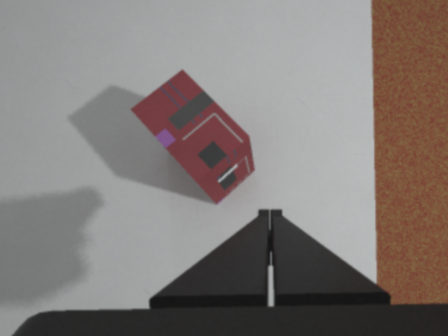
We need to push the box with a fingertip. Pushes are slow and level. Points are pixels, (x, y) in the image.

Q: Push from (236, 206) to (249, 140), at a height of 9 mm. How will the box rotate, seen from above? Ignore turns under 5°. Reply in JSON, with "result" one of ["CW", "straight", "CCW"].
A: {"result": "CCW"}
